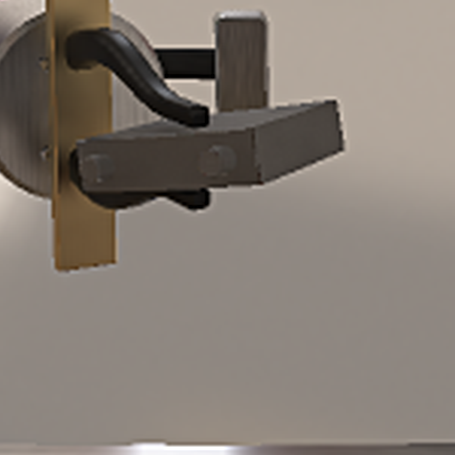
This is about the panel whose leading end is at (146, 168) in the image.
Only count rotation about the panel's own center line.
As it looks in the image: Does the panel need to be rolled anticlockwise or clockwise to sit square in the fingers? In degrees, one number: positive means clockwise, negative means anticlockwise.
11
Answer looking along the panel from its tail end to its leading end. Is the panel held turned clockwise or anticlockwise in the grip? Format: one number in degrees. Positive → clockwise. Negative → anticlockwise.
11
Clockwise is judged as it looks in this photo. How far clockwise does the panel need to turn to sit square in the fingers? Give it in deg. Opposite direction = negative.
11
